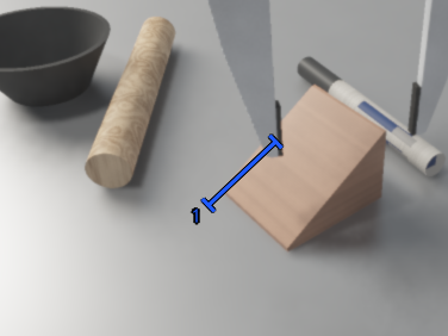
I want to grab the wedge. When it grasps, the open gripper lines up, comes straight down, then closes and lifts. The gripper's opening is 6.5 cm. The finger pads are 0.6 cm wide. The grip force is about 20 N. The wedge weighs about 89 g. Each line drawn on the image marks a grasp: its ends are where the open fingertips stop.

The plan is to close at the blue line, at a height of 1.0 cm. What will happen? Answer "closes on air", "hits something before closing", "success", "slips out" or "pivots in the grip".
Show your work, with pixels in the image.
Open fingertips: (208, 205) and (275, 141)
Way in: clear.
The fingers overlap it by 0.9 cm from their tips.
They meet a corner or a slope.
That's too steep for friction to hold.
Answer: slips out
